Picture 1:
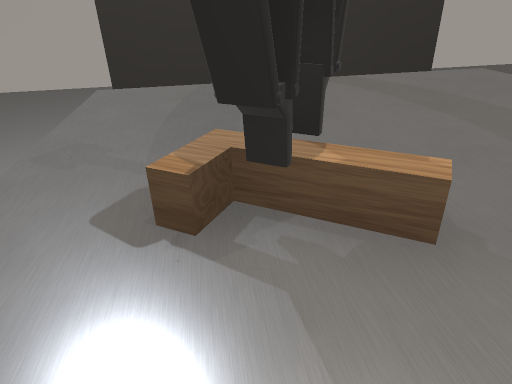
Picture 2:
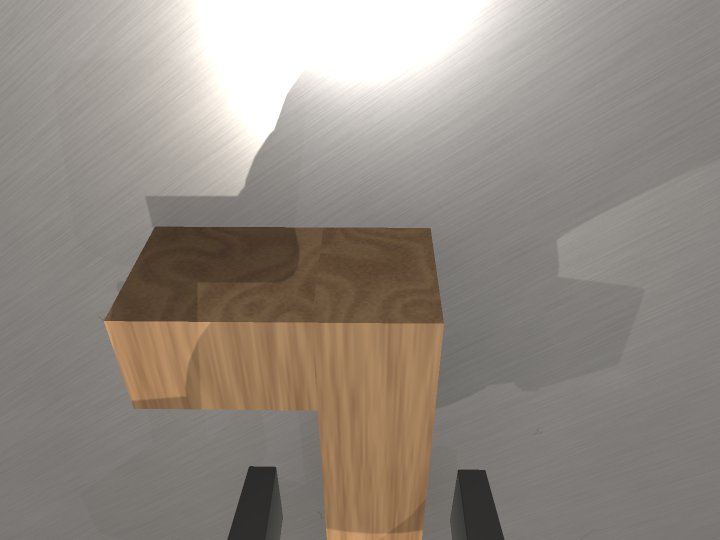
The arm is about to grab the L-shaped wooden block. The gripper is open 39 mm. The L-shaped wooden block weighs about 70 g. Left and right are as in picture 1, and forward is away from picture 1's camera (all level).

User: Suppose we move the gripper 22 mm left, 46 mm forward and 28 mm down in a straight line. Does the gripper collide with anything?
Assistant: Yes.
